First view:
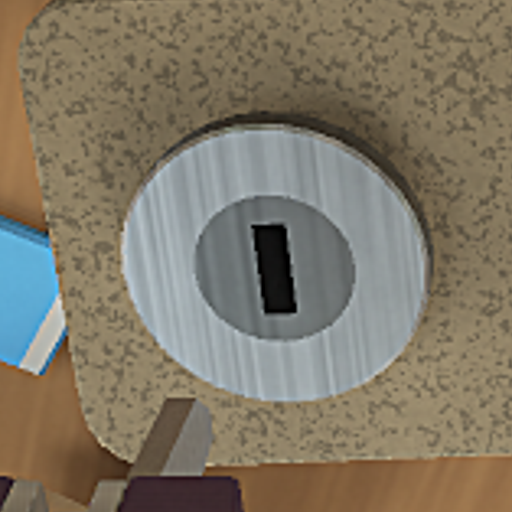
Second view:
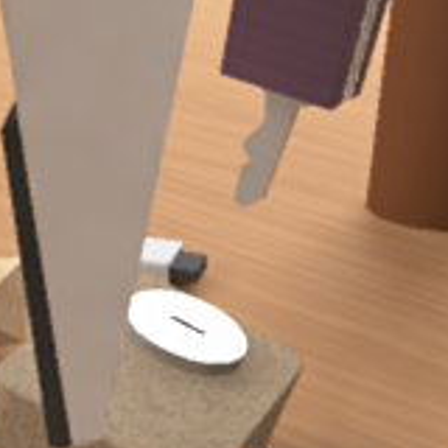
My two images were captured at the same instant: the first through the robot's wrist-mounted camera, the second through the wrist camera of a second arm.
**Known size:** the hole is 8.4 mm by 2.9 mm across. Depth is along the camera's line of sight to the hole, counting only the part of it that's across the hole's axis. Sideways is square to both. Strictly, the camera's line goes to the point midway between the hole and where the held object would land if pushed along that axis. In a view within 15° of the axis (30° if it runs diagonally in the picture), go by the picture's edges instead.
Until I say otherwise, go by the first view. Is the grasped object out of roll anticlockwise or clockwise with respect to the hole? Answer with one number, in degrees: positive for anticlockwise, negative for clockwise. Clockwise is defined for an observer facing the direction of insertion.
-2
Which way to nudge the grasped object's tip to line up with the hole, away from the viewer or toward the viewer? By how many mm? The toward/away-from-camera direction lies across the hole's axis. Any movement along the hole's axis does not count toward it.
Away, 1 mm
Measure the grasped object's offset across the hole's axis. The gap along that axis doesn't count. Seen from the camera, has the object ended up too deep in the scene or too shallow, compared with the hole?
Too shallow
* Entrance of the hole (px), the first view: (274, 269)
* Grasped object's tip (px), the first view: (197, 423)
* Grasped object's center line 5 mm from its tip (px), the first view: (180, 460)
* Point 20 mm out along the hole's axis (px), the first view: (223, 381)
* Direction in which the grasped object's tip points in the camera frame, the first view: [0.00, -0.41, 0.91]
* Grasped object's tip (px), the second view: (240, 203)
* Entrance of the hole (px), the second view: (187, 325)
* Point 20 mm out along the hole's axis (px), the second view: (222, 239)
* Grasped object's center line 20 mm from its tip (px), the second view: (278, 104)
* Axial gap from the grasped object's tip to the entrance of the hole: 28 mm
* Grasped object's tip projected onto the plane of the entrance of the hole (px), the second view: (191, 327)
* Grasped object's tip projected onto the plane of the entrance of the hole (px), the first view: (273, 259)
